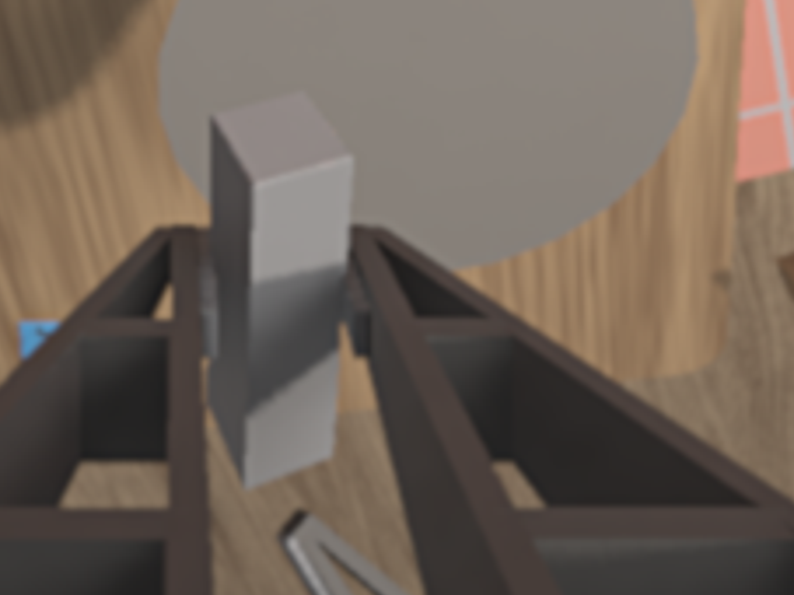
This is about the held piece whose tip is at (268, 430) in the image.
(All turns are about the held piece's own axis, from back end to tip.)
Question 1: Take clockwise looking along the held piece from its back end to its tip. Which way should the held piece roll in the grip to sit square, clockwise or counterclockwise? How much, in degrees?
clockwise, 21°
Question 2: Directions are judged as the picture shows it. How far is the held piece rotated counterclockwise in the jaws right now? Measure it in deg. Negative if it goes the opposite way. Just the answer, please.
+21
